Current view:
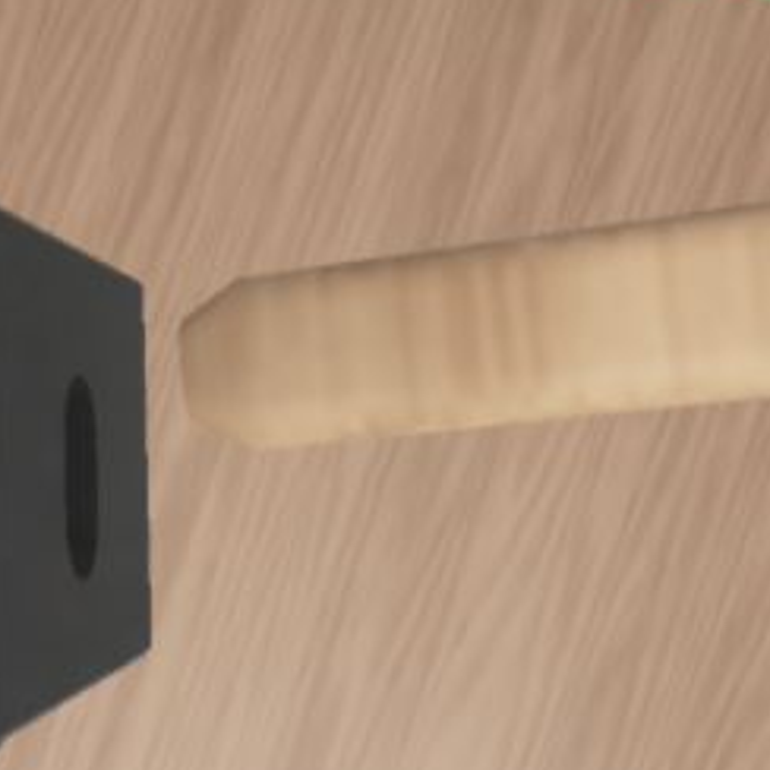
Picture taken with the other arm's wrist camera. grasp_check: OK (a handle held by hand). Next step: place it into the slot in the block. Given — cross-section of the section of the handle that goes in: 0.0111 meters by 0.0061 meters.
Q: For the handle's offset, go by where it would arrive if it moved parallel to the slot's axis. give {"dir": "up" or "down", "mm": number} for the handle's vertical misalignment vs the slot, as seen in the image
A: {"dir": "up", "mm": 7}
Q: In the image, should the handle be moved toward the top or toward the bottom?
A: Bottom
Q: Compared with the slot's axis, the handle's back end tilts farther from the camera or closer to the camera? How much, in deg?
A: 8° closer
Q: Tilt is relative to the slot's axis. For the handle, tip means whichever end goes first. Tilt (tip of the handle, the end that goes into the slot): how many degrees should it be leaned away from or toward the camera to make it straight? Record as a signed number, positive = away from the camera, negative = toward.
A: -8°
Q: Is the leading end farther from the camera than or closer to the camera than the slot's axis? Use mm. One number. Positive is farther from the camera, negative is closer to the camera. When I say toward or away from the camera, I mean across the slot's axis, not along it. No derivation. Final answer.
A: -2
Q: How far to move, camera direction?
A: 2 mm away from the camera.
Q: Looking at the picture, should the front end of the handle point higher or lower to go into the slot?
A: higher
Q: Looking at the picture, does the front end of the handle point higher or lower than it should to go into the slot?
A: lower
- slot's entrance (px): (81, 477)
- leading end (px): (189, 370)
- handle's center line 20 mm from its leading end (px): (504, 331)
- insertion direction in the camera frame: [-0.97, 0.03, 0.22]
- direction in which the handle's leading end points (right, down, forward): [-0.93, 0.11, 0.36]
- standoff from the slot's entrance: 8 mm
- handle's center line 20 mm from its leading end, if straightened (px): (508, 358)
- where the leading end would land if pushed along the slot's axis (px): (73, 374)
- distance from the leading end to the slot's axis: 7 mm
